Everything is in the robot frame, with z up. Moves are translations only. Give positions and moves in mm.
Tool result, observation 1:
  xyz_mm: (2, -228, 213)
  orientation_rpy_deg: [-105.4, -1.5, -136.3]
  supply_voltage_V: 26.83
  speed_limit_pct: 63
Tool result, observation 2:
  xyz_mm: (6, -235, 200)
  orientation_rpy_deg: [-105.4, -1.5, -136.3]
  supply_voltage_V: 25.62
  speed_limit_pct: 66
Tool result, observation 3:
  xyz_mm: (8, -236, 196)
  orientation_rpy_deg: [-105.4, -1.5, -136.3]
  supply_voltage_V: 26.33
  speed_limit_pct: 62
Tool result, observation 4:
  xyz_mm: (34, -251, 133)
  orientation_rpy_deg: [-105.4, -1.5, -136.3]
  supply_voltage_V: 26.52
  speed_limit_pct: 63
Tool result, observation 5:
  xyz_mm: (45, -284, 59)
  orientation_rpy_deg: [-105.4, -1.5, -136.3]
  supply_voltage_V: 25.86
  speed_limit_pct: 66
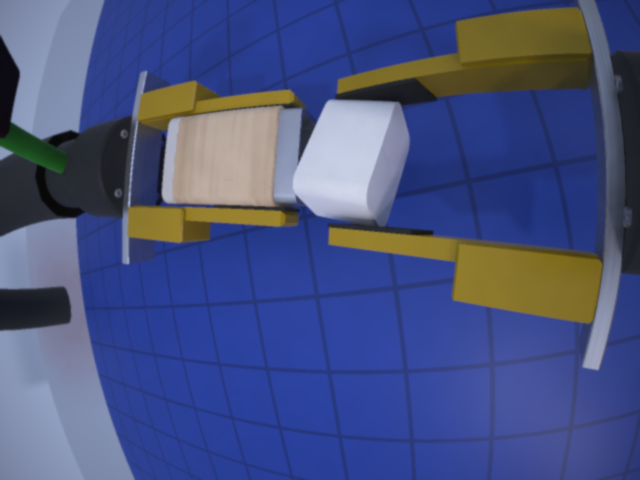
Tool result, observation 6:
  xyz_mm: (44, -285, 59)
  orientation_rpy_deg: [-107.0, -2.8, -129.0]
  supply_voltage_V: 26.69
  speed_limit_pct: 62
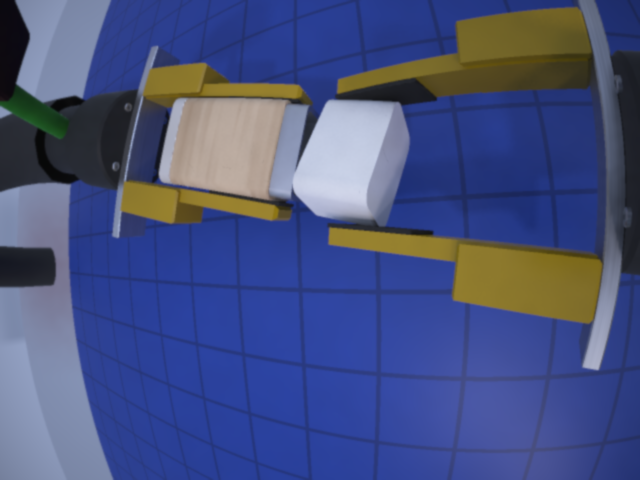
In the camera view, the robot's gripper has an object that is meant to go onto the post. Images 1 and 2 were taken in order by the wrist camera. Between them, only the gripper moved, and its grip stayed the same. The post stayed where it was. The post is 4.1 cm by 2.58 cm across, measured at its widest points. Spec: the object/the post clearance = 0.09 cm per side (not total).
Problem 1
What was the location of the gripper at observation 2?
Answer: (6, -235, 200)
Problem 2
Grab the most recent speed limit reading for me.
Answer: 62%
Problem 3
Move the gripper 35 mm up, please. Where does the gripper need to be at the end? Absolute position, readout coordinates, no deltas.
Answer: (44, -285, 94)
